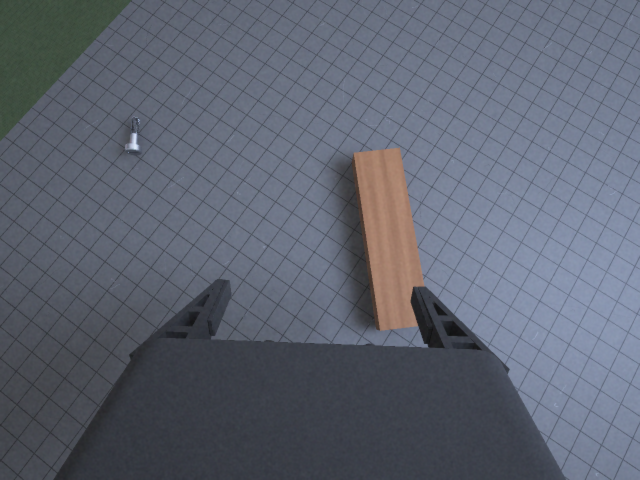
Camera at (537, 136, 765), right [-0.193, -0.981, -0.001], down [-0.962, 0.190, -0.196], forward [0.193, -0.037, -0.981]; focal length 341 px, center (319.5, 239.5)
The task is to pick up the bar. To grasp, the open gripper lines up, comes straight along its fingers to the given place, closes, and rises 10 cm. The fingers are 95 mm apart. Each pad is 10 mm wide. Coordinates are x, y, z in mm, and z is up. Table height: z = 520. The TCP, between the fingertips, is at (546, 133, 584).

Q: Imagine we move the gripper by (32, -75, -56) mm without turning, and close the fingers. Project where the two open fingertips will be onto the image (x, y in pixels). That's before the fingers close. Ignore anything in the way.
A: (348, 227) and (482, 232)

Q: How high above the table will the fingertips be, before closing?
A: 9 mm

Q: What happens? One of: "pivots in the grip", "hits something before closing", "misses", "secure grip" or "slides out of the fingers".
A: secure grip

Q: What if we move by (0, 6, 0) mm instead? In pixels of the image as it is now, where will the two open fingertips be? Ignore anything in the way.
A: (220, 289) and (400, 296)

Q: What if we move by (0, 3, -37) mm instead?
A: (241, 291) and (392, 297)

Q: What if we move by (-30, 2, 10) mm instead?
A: (230, 348) and (428, 355)

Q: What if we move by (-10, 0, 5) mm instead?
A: (231, 307) and (419, 314)

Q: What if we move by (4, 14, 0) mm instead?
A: (202, 285) and (383, 292)

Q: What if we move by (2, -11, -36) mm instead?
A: (262, 283) and (412, 289)

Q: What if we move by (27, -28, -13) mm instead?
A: (277, 233) and (441, 238)
